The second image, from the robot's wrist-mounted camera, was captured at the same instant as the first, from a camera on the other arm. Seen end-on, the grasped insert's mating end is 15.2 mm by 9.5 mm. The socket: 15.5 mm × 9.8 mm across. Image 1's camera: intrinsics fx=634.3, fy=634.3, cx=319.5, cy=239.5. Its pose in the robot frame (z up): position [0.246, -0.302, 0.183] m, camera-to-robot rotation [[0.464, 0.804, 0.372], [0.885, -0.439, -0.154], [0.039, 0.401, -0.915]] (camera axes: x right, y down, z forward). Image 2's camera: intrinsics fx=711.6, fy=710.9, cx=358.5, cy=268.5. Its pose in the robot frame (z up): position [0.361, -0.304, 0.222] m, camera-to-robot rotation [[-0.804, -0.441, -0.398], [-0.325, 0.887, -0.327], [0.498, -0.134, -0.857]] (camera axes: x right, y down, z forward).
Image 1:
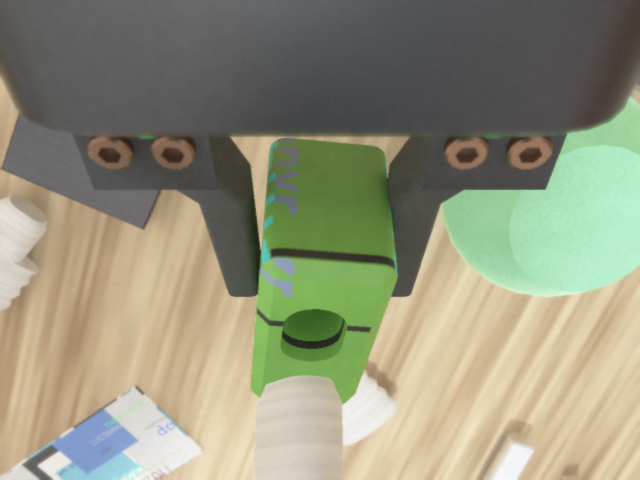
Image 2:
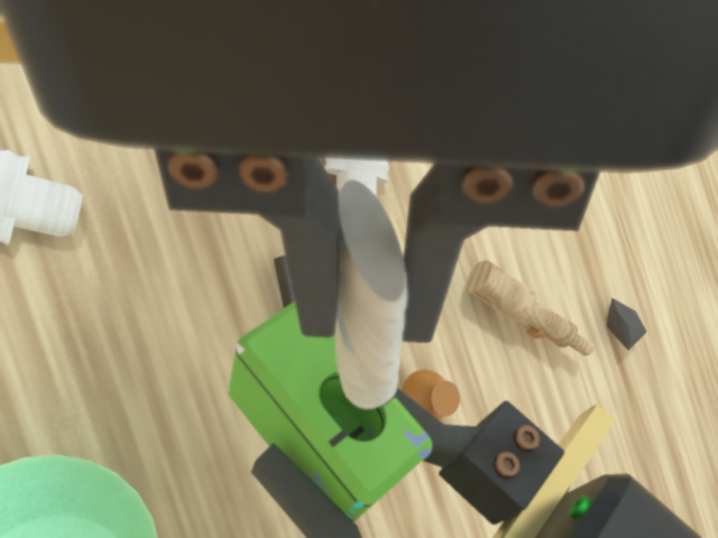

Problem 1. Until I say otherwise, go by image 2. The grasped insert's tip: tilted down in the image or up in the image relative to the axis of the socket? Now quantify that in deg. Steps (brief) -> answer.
Tip at x=364, y=380
30 mm back along its center line: x=368, y=279
If it were straight, that would be at x=409, y=309
The difference has a component of 29.1 px up in the image
At about 5.7 px/mm, that's 29.1 / 5.7 = 5.1 mm
Its tail end leans asin(5.1 / 30) = 10° that way, so its tip points down in the image
So: 10° down
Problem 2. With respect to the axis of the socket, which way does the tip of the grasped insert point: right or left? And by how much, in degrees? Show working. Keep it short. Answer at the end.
Tip at x=364, y=380
30 mm back along its center line: x=368, y=279
If it were straight, that would be at x=409, y=309
The difference has a component of 38.3 px left
At about 6.29 px/mm, that's 38.3 / 6.29 = 6.1 mm
Its tail end leans asin(6.1 / 30) = 12° that way, so its tip points right
So: 12° right
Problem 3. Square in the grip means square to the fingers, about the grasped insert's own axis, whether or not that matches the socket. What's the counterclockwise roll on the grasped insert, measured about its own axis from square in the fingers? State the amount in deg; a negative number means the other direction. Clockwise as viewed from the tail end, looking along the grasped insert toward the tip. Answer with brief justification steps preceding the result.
Across its tip, its midline runs from x=345, y=384 to x=383, y=376
Square in the fingers, that would run from x=344, y=379 to x=384, y=381
So it's rolled about 17° counterclockwise
So: 17
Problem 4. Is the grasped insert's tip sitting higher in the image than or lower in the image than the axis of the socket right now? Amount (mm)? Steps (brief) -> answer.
Tip at x=364, y=380, socket at x=352, y=405
Gap along the axis ≈ 7.5 mm
Pushed straight in, it lands at x=355, y=394
Its miss has a component of 11.5 px up in the image
Scale that way ≈ 4.86 px/mm
Offset = 11.5 / 4.86 = 2.4 mm
So: 2.4 mm higher
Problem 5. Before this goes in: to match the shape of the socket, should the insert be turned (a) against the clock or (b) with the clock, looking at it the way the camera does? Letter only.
a
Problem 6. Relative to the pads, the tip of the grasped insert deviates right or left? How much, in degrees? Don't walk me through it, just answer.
0°
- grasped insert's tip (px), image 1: x=298, y=384
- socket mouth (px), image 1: x=312, y=336
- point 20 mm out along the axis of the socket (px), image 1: x=312, y=463
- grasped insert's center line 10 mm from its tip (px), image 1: x=297, y=454
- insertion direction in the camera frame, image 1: [0.00, -0.76, 0.65]
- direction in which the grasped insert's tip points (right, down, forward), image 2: [-0.02, 0.65, 0.76]
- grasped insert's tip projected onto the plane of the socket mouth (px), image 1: x=299, y=340
